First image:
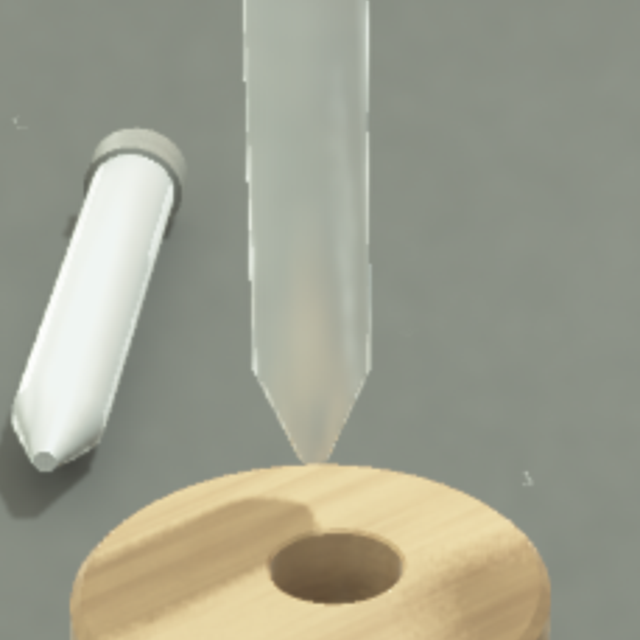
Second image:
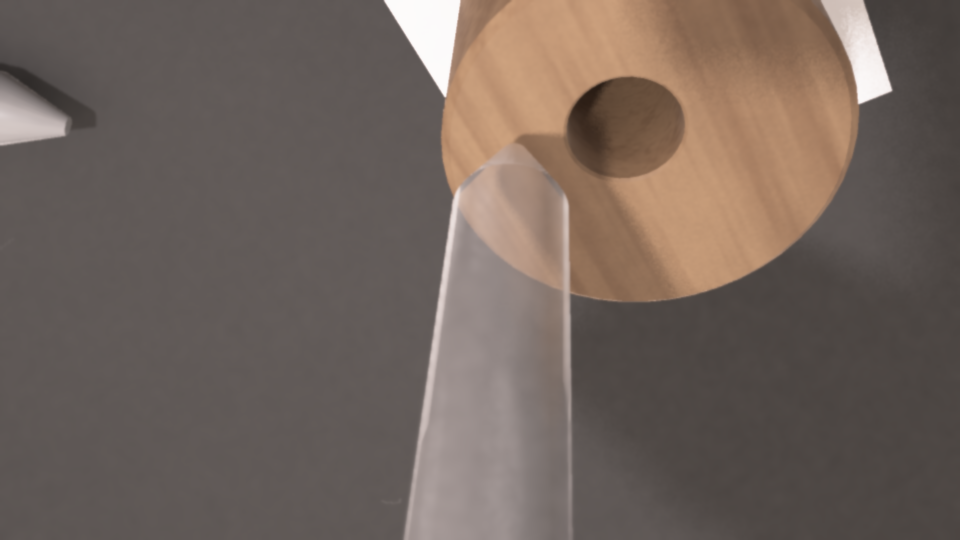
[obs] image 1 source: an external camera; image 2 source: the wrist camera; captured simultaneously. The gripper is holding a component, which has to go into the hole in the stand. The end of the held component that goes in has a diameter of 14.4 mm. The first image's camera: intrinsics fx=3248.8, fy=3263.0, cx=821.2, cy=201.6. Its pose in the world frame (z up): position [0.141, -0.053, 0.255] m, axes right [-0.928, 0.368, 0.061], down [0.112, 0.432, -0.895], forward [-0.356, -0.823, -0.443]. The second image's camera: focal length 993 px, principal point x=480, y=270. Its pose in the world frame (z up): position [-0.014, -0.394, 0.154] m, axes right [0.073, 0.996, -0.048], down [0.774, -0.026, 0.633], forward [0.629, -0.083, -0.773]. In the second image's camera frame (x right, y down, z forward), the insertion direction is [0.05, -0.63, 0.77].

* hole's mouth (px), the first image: x=336, y=565
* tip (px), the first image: x=313, y=457
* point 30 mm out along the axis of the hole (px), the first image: x=335, y=351
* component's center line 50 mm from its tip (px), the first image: x=306, y=93
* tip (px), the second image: x=514, y=154
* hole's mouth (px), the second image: x=625, y=131
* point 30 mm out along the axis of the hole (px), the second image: x=642, y=268
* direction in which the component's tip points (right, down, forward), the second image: [0.06, -0.64, 0.77]
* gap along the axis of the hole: 6.5 mm
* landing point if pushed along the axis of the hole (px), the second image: x=515, y=129
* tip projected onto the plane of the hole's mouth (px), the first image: x=314, y=501
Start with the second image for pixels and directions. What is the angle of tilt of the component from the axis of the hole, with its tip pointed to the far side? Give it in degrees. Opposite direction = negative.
0
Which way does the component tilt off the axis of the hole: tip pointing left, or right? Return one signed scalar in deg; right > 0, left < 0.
+1
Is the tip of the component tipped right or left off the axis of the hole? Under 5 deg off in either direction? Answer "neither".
neither
